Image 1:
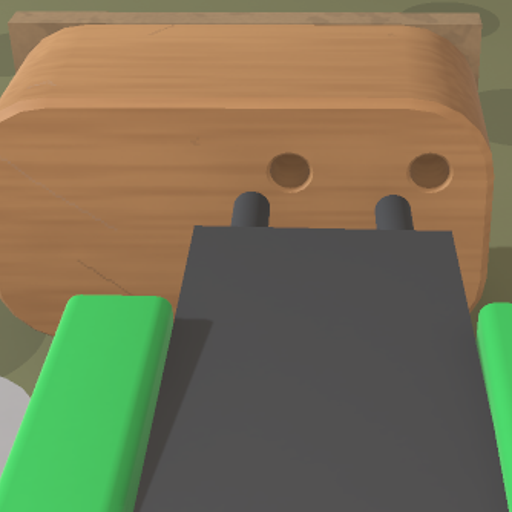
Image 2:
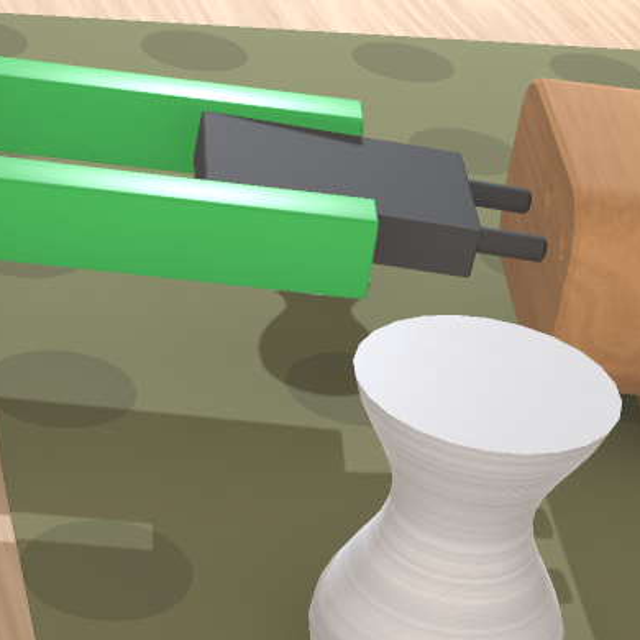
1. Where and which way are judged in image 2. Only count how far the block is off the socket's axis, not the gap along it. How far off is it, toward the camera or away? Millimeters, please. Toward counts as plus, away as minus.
-5.5 mm
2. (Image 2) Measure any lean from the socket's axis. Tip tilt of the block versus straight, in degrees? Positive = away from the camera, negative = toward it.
+3°
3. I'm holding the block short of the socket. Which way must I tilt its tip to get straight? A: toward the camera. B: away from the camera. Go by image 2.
A
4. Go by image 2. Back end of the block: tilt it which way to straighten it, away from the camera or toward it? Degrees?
Away from the camera, 3°
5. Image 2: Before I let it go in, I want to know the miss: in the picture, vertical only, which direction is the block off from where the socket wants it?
Down
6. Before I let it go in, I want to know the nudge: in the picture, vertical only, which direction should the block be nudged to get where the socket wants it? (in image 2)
Up
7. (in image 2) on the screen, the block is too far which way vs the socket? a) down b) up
a
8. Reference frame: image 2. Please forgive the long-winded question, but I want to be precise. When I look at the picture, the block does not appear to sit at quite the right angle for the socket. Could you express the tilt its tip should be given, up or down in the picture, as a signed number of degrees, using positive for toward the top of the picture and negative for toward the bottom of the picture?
+2°
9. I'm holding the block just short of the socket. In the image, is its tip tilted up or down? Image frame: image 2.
Down
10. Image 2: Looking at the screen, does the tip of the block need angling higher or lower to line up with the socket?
Higher
